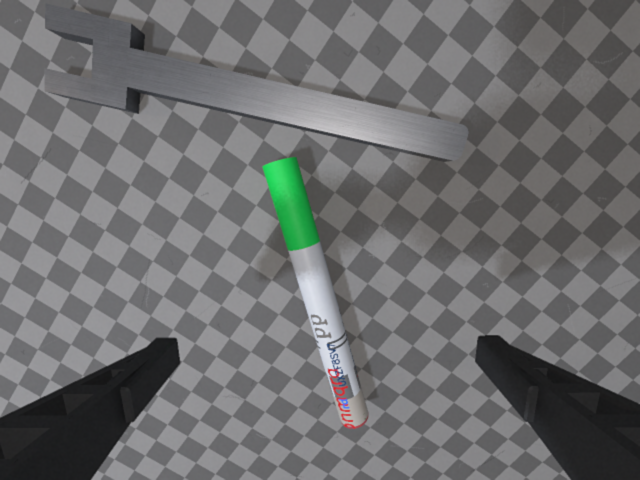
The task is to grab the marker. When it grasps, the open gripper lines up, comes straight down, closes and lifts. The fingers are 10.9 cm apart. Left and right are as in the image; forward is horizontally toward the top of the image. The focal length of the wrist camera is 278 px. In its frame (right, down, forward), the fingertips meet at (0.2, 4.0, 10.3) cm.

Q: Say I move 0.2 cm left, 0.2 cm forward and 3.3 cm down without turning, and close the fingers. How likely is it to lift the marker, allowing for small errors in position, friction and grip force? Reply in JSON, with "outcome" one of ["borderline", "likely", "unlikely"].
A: {"outcome": "unlikely"}
